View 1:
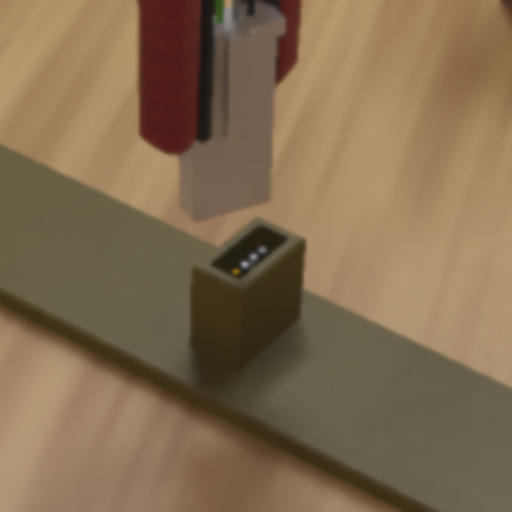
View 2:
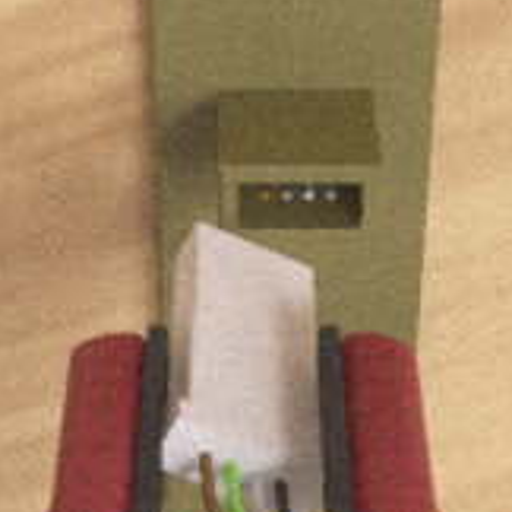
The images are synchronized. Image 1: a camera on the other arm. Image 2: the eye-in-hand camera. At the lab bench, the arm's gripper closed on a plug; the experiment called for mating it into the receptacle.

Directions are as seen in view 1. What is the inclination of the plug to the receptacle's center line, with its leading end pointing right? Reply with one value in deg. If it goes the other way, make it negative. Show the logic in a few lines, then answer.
Leading end at (224, 204)
20 mm back along its center line: (226, 61)
If it were straight, that would be at (230, 62)
The difference has a component of 3.5 px left
At about 8.56 px/mm, that's 3.5 / 8.56 = 0.4 mm
Its tail end leans asin(0.4 / 20) = 1° that way, so its leading end points right
Answer: 1
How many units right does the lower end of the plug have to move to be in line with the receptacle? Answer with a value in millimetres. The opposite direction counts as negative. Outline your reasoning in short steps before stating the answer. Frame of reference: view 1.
Leading end at (224, 204), receptacle at (249, 251)
Gap along the axis ≈ 9.6 mm
Pushed straight in, it lands at (222, 266)
Its miss has a component of 26.7 px left
Scale that way ≈ 7.74 px/mm
Offset = 26.7 / 7.74 = 3.4 mm
Answer: 3.4
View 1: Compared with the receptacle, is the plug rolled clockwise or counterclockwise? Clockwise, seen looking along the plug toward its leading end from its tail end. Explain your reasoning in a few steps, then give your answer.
Across its leading end, its midline runs from (185, 215) to (263, 193)
Matched to the receptacle, that would run from (198, 224) to (250, 184)
So it's rolled about 26° clockwise
Answer: clockwise
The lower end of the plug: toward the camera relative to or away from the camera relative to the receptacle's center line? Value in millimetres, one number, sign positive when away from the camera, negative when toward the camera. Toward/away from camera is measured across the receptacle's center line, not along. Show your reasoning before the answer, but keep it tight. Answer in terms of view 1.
View 1: leading end at (224, 204), receptacle at (249, 251)
View 2: leading end at (244, 262), receptacle at (298, 205)
Let g be the gap along the axis, d the offset away from view 1's camera, and s the offset to the right in view 1
s ≈ -3.4 mm
In view 1 it looks 5.6 mm out along the axis: 0.8 g + 0.6 d + 0.01 s = 5.6
In view 2 it looks -4.8 mm across the axis (right is positive): 0.86 d + 0.51 s = -4.8
Solving: g = 9.7 mm, d = -3.6 mm
Answer: -3.6
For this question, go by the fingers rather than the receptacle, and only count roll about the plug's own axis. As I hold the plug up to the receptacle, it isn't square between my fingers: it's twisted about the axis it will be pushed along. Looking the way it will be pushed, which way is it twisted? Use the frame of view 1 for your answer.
Clockwise
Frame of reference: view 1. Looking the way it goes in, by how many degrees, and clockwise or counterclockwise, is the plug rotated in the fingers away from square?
It's rotated 26° clockwise away from square.
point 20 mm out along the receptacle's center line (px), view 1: (256, 118)
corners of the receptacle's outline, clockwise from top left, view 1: (208, 264), (259, 223), (290, 238), (239, 280)
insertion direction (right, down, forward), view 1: [-0.08, 0.69, 0.72]
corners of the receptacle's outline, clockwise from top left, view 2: (234, 182), (364, 182), (362, 228), (234, 228)
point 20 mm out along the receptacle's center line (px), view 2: (305, 349)
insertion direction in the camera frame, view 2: [0.00, -0.54, 0.84]
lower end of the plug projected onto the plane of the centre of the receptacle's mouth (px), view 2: (244, 197)
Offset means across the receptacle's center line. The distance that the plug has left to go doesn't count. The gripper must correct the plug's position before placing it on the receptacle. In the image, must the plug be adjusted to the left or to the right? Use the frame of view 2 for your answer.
To the right
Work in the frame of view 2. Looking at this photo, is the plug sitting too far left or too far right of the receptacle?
It's sitting too far left.
